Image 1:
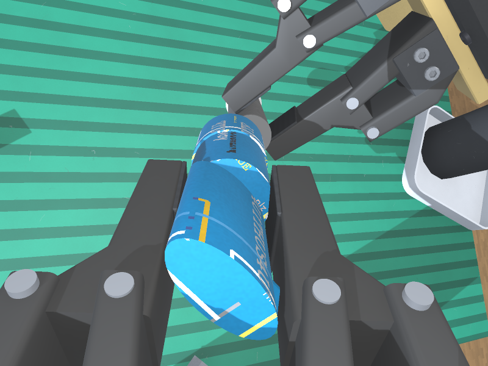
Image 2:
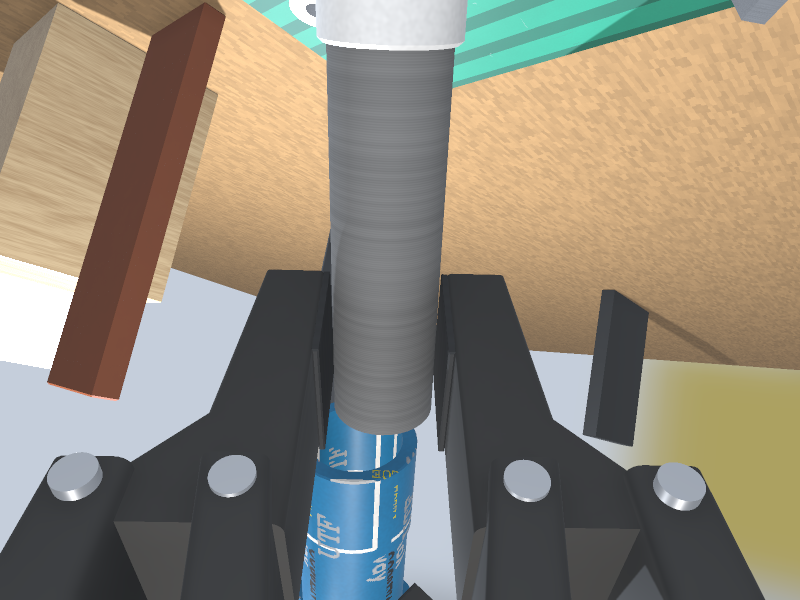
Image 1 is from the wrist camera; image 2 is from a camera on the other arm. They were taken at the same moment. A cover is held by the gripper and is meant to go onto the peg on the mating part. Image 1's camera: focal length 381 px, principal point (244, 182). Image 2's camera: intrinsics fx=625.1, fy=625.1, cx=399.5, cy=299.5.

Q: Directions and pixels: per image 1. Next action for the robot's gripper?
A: Shift the cover 7.8 mm right and 1.1 mm away from the camera. Then slide it straight on.
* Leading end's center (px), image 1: (230, 145)
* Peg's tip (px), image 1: (250, 135)
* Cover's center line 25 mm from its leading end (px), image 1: (229, 171)
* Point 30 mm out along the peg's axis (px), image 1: (255, 163)
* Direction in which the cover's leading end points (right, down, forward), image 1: [-0.02, -0.40, 0.92]
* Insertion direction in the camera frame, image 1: [-0.04, -0.40, 0.91]
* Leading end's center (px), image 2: (355, 437)
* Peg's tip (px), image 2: (383, 403)
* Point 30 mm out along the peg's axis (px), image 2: (380, 526)
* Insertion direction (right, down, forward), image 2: [0.03, -0.88, -0.47]
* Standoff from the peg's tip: 12.7 mm
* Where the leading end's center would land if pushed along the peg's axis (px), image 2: (355, 382)
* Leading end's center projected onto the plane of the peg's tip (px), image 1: (230, 135)

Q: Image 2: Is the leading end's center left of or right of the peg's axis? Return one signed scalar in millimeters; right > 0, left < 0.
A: -4.9
